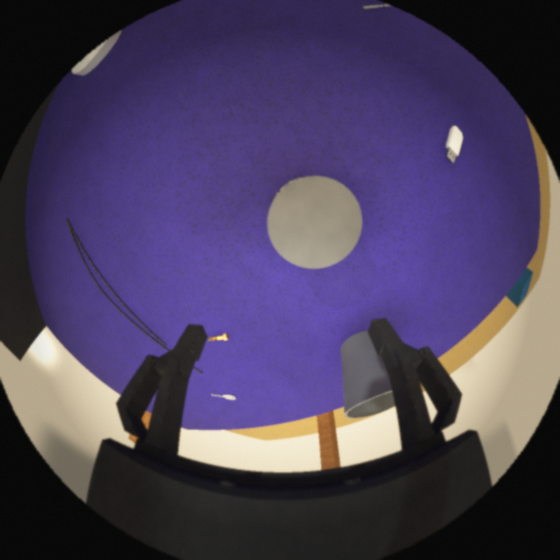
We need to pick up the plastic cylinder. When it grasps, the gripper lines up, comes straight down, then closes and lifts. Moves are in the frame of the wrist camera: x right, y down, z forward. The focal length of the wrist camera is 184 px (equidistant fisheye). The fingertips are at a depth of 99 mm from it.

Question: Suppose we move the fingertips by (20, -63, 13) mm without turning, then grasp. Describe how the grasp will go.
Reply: The fingers miss it, and close on air.
